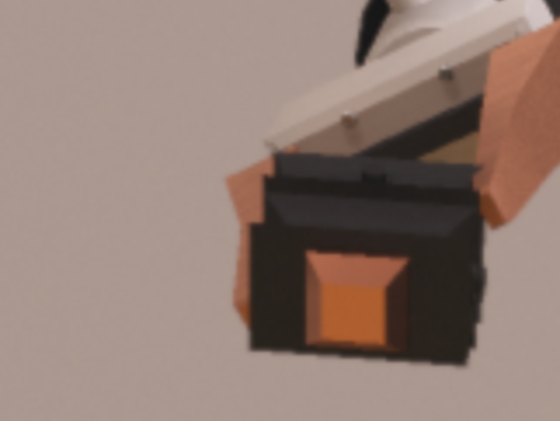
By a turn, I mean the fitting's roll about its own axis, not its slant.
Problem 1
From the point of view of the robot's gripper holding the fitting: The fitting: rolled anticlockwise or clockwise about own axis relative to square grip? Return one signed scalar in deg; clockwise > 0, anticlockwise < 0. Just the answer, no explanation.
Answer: -30

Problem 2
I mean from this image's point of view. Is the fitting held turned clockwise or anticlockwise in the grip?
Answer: Clockwise

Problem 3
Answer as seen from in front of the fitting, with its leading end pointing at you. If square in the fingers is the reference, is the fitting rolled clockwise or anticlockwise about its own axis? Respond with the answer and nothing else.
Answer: Clockwise

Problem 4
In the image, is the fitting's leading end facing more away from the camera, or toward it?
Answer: Toward
